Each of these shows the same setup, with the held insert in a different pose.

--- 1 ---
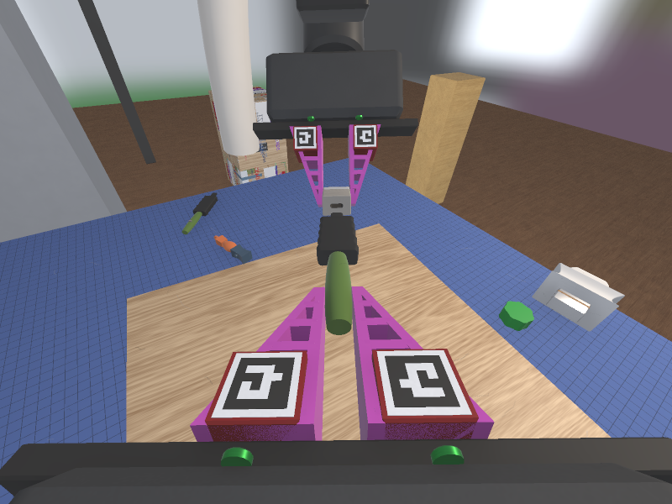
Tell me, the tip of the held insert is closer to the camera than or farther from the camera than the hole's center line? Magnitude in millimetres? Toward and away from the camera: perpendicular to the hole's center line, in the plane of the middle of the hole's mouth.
0 mm
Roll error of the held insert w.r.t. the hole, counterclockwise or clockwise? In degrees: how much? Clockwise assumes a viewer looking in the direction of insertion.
0°
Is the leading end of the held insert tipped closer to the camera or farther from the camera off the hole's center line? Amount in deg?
0°
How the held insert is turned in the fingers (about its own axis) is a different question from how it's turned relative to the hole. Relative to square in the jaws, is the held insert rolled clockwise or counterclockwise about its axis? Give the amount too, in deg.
0°
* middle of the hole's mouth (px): [336, 205]
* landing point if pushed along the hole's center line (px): [336, 205]
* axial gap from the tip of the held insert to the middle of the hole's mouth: 16 mm

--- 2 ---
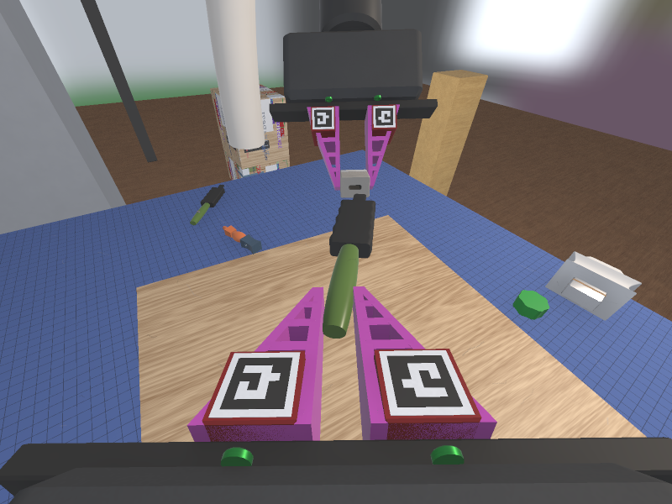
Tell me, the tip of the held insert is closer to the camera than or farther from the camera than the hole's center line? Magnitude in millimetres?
0 mm
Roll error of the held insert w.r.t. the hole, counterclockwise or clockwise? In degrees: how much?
0°
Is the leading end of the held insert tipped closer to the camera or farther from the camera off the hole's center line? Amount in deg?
5° closer
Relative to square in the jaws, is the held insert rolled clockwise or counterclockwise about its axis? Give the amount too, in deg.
1° counterclockwise
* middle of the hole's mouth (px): [355, 187]
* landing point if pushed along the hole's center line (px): [357, 186]
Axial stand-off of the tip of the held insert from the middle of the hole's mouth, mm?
Can't tell exactly at this size: probably 8 to 29 mm. A closer look would settle it.

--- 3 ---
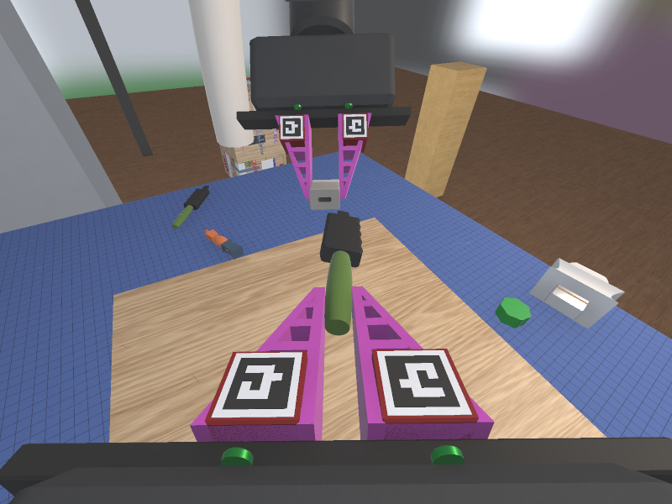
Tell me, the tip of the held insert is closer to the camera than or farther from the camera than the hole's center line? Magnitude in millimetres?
5 mm farther
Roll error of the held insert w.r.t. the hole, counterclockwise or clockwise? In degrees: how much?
12° clockwise
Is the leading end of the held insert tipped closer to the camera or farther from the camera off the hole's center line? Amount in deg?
1° farther
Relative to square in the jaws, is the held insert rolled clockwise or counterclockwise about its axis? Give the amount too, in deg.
12° clockwise
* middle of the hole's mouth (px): [324, 199]
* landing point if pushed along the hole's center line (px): [342, 207]
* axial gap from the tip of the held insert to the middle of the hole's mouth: 9 mm

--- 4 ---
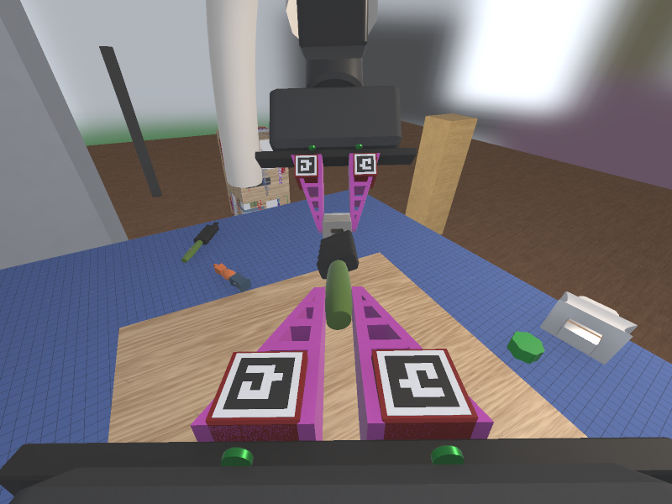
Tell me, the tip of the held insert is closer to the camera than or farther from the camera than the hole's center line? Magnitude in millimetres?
0 mm
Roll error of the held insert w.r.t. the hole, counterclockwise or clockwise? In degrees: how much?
18° counterclockwise
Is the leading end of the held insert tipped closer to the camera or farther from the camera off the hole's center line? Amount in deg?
3° farther
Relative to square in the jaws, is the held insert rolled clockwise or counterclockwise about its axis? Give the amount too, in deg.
18° counterclockwise
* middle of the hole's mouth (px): [337, 231]
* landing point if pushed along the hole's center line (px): [337, 231]
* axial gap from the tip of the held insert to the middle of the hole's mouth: 7 mm

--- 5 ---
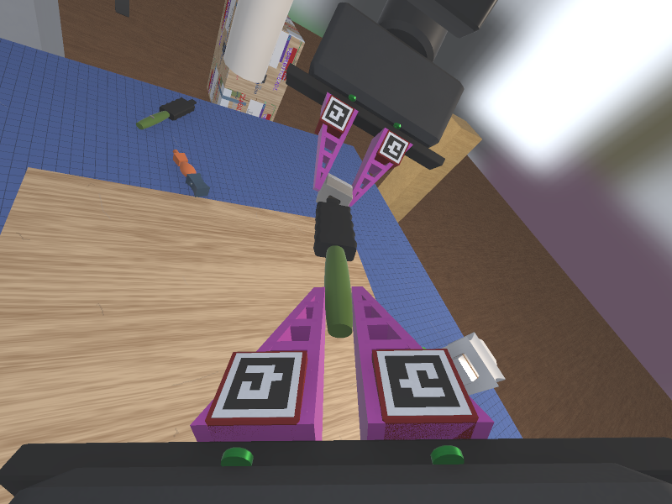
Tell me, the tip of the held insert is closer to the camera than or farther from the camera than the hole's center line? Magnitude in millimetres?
1 mm closer
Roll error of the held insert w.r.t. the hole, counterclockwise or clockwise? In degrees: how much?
16° counterclockwise
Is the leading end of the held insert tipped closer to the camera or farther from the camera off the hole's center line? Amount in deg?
2° closer
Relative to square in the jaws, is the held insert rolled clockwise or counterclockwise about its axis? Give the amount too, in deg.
13° clockwise
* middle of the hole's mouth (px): [334, 200]
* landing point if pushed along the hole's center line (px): [332, 198]
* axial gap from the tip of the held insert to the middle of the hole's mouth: 3 mm

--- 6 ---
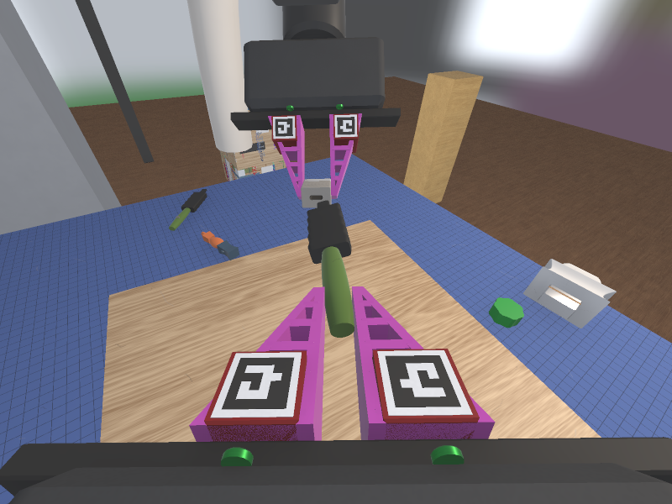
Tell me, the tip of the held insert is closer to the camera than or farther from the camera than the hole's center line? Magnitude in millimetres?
2 mm closer
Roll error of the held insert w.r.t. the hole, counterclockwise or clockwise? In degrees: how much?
12° counterclockwise
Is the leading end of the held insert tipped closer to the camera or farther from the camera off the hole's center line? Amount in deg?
4° closer
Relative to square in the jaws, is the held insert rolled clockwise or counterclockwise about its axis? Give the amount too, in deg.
12° counterclockwise
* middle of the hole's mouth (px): [316, 197]
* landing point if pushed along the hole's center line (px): [323, 196]
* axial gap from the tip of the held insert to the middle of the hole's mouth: 14 mm
